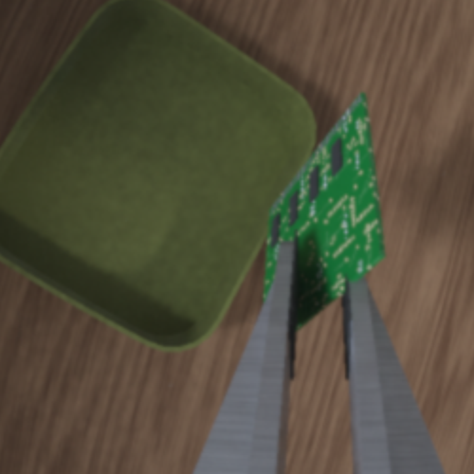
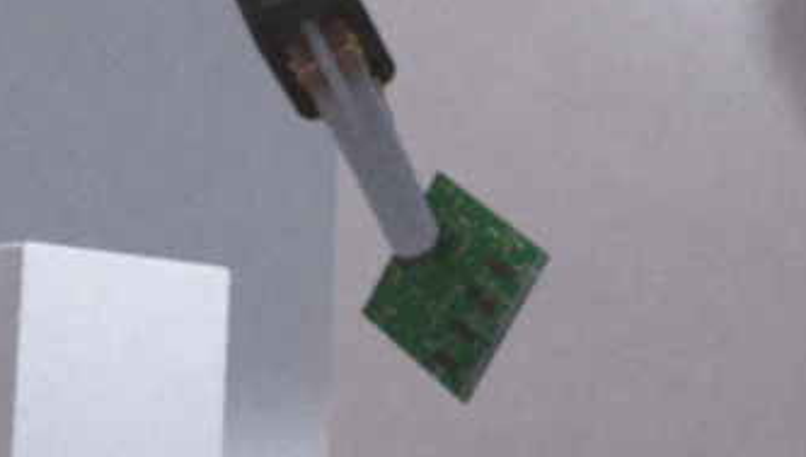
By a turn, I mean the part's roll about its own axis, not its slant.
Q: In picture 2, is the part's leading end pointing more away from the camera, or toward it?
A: Toward
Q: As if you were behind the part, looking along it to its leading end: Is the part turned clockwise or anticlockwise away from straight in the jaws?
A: Clockwise
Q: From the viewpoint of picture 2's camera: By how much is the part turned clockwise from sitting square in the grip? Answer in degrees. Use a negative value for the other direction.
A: -30
